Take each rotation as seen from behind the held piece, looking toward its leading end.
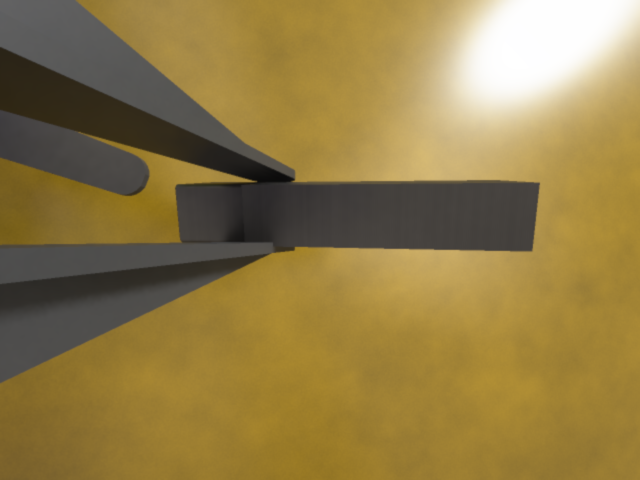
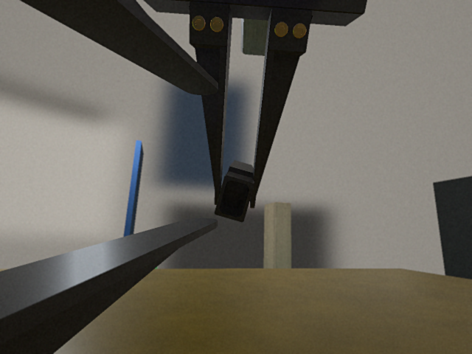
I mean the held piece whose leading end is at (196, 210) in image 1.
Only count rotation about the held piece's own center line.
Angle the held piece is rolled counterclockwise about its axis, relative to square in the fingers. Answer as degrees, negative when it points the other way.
11
